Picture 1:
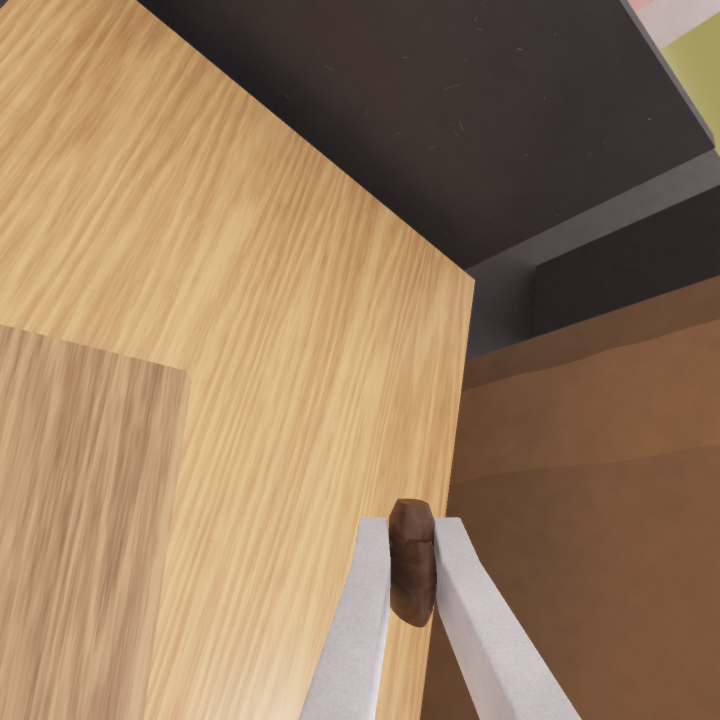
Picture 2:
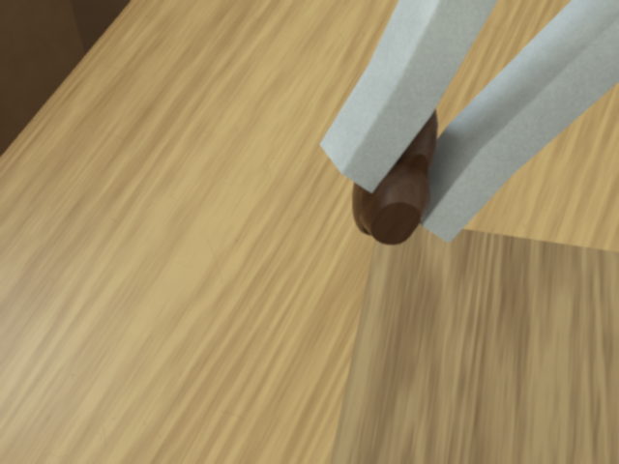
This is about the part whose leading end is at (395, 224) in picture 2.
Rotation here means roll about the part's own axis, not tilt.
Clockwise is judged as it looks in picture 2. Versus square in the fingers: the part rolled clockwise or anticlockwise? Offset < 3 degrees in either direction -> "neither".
anticlockwise
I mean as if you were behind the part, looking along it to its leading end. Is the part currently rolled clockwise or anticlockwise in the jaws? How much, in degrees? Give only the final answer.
clockwise, 14 degrees
